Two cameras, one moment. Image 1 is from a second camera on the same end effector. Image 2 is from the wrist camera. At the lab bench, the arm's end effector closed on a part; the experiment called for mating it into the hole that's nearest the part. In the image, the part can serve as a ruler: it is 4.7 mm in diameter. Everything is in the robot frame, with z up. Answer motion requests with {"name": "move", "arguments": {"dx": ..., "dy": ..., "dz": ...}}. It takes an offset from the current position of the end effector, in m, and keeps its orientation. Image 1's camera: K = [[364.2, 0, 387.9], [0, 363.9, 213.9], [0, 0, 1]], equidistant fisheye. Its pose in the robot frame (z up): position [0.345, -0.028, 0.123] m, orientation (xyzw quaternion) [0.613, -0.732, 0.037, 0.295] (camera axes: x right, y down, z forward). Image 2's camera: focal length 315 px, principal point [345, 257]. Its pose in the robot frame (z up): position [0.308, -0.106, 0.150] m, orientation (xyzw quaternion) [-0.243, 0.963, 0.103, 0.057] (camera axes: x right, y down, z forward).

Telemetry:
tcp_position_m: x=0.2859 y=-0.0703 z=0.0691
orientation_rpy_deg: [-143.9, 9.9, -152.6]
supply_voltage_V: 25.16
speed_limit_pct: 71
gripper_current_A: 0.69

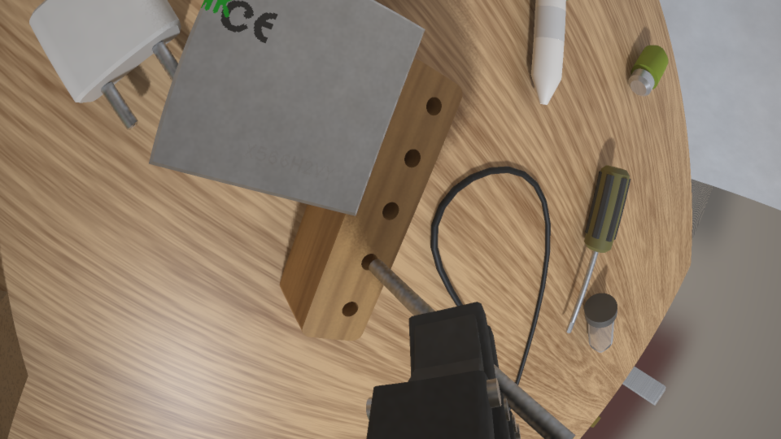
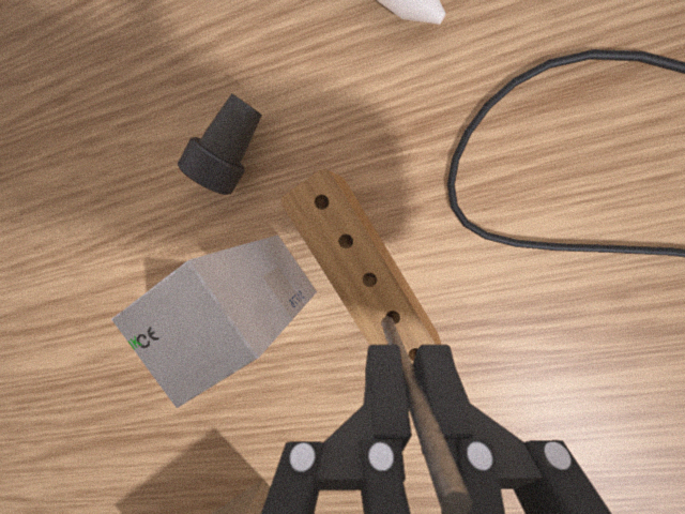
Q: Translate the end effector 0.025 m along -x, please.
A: {"name": "move", "arguments": {"dx": -0.0250, "dy": 0.0000, "dz": 0.0000}}
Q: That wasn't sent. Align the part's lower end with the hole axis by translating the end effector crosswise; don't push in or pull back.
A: {"name": "move", "arguments": {"dx": -0.0019, "dy": -0.0008, "dz": 0.0000}}
